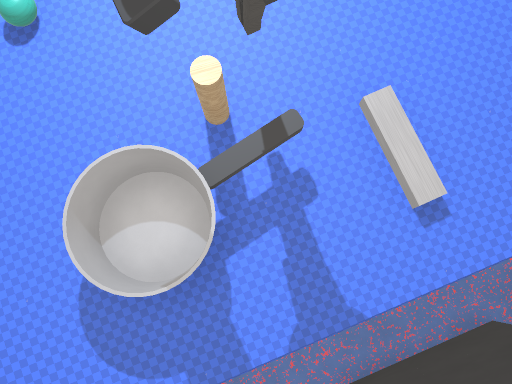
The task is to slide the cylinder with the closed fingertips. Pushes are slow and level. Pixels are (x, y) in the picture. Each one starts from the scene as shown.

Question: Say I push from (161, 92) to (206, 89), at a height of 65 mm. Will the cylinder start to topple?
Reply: Yes.

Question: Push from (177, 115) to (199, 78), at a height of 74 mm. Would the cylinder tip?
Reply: Yes
